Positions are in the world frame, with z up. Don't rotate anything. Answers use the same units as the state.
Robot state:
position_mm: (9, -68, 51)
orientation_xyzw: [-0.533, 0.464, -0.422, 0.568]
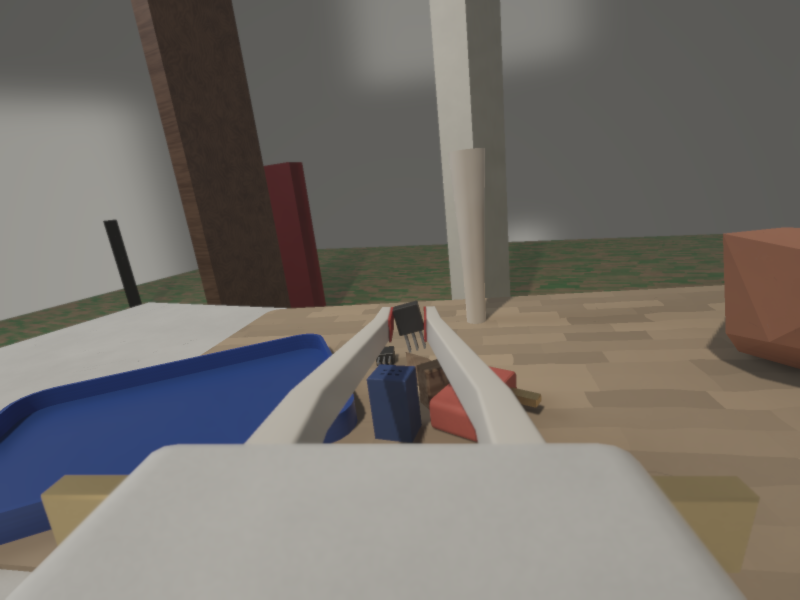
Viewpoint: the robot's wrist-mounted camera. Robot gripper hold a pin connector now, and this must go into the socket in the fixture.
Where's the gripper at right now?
(9, -68, 51)
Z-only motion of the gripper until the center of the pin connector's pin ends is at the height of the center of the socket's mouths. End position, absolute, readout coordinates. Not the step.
(9, -68, 45)
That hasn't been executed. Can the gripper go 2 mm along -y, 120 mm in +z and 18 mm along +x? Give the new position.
(27, -70, 171)
